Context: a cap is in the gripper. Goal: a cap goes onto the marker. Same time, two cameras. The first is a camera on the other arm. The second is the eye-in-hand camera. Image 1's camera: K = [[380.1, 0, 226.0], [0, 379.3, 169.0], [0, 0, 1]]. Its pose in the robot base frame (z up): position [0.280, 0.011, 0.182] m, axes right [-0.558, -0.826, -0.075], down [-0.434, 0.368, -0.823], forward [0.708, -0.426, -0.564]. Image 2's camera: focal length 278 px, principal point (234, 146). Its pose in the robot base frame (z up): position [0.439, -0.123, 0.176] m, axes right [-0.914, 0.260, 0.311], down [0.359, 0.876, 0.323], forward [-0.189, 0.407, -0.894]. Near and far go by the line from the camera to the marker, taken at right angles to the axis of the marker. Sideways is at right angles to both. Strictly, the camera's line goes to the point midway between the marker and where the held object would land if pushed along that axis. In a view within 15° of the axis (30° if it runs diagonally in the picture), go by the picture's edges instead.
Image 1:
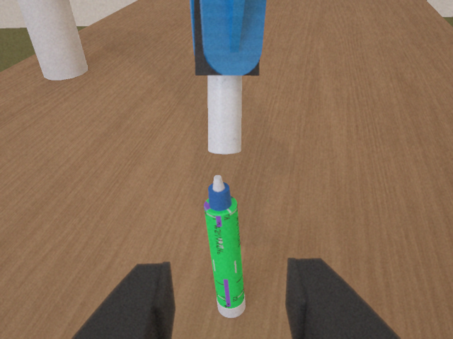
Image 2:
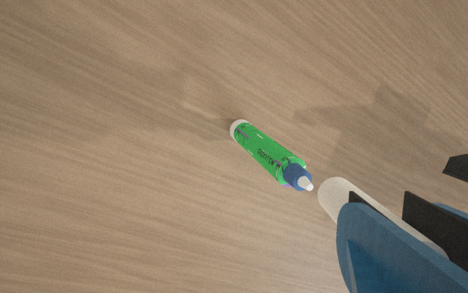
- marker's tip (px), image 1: (217, 177)
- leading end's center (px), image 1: (224, 150)
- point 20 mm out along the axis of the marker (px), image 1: (213, 136)
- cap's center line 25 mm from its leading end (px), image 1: (224, 87)
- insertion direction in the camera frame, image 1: [0.08, 0.82, 0.56]
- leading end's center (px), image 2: (335, 193)
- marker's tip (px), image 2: (310, 187)
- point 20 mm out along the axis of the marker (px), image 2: (341, 213)
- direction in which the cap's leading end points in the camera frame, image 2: [0.00, -0.17, 0.99]
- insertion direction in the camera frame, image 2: [-0.31, -0.32, 0.89]
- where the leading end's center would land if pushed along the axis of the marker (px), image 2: (314, 178)
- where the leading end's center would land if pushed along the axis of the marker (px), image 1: (227, 177)
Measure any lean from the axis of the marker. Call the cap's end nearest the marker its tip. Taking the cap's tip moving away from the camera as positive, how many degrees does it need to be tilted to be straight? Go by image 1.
20.0°
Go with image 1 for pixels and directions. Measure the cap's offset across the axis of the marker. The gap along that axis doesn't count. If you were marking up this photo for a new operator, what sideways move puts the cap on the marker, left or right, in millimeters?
Left, 4.0 mm
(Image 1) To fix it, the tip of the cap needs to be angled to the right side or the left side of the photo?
It needs to be angled to the right side.
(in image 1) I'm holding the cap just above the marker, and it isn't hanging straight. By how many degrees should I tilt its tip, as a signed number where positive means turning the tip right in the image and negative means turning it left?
5.6°
